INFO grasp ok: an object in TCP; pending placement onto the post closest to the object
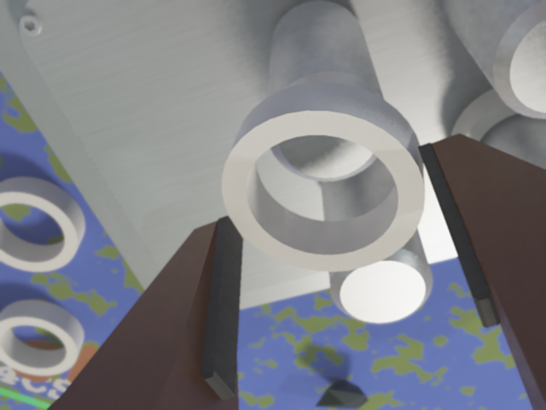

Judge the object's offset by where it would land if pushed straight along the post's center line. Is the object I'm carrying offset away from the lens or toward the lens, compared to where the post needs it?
It's offset away from the lens.
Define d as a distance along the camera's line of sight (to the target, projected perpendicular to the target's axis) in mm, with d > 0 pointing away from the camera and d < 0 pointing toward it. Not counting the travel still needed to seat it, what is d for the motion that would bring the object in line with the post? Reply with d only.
-1
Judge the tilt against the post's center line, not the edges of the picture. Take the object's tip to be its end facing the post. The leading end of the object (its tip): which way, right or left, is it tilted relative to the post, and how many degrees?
Right, 9°
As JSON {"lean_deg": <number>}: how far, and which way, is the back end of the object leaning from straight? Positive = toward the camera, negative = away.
{"lean_deg": -3}
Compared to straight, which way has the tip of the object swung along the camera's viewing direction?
Toward the camera
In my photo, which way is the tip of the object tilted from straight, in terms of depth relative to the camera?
Toward the camera
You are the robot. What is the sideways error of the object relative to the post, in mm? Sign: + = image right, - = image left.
-1 mm
